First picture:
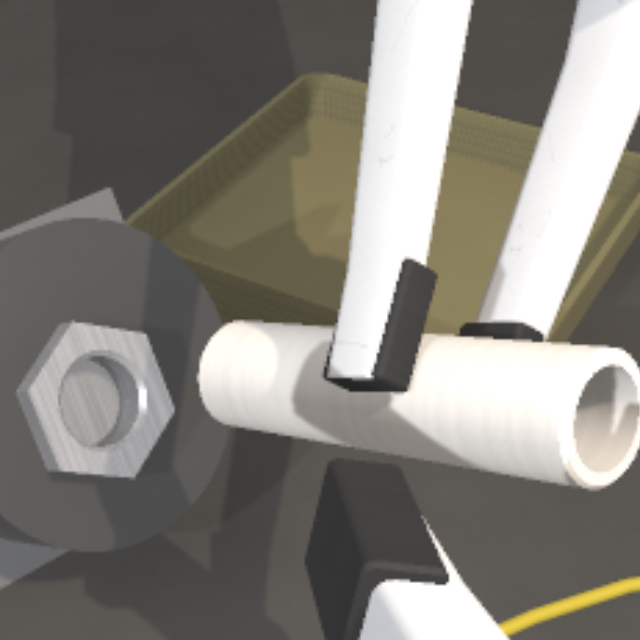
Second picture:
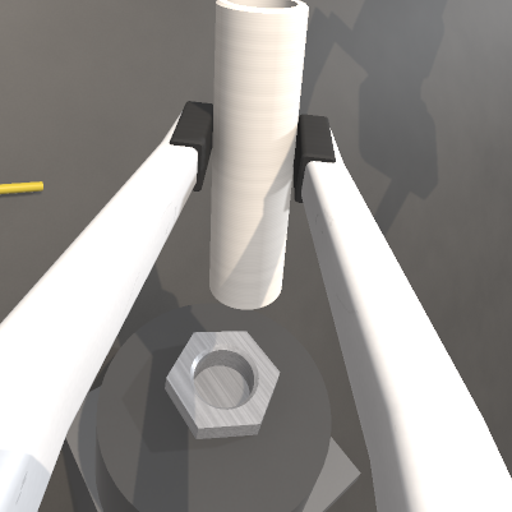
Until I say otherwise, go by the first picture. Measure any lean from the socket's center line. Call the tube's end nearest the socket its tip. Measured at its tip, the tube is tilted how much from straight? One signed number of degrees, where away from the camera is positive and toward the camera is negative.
-4°
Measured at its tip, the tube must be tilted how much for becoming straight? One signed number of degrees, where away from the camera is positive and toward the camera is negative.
+4°
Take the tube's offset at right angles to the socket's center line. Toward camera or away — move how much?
2.3 mm toward the camera.
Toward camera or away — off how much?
2.3 mm away from the camera.
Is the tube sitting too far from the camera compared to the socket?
Yes
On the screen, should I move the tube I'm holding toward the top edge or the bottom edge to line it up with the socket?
bottom
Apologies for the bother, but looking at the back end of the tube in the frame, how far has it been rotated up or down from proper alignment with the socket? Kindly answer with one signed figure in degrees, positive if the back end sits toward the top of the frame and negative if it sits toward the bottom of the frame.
-8°
